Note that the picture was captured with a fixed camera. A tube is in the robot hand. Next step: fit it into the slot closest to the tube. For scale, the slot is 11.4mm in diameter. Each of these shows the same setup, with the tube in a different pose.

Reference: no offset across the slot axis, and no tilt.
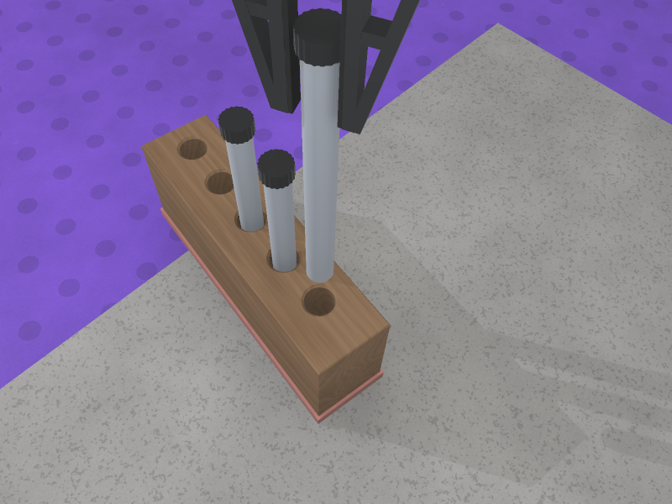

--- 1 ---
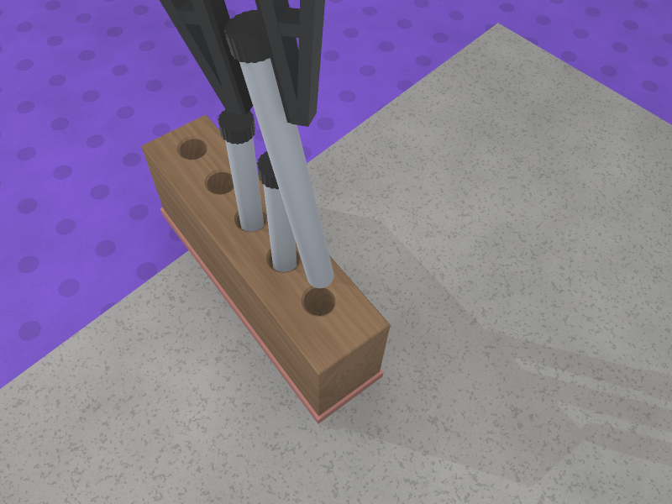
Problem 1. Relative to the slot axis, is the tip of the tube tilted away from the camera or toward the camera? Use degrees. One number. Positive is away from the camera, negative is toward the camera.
-4
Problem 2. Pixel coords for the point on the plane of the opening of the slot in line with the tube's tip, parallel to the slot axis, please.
x=320, y=300
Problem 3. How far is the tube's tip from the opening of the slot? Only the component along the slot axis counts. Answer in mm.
16 mm

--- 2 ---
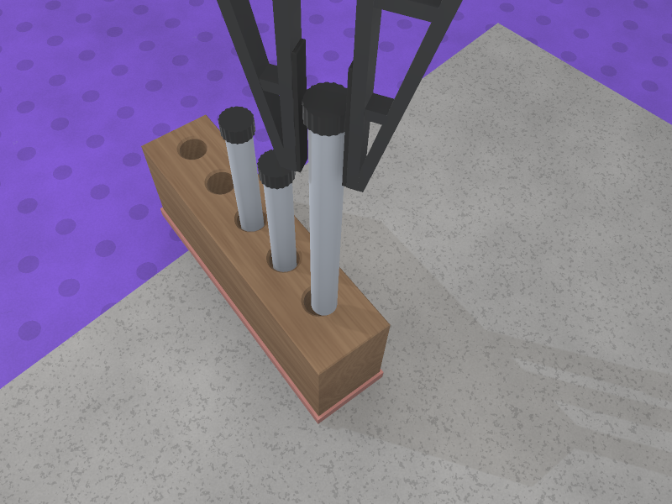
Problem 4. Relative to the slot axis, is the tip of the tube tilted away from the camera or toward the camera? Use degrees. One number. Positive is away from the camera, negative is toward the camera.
0
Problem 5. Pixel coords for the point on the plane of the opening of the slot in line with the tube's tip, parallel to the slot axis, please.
x=324, y=309
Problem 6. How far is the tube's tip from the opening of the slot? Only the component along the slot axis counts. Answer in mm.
4 mm

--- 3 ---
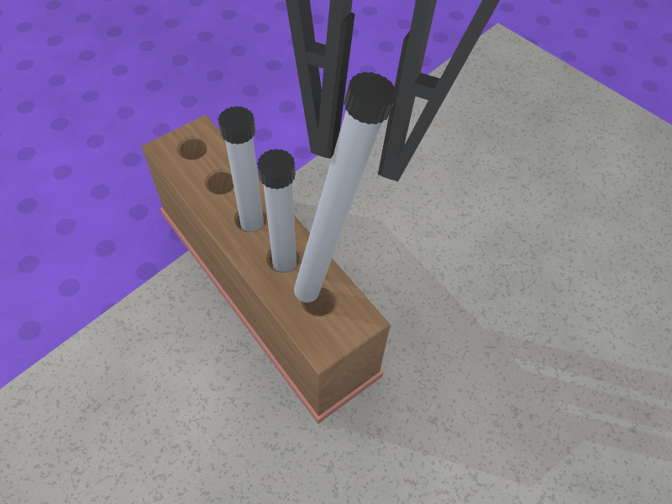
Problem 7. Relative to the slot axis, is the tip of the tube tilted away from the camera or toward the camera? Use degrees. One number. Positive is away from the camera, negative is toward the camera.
0
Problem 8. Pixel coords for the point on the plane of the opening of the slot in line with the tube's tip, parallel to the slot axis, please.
x=306, y=295
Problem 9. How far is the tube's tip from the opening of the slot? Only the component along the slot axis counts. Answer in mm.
3 mm
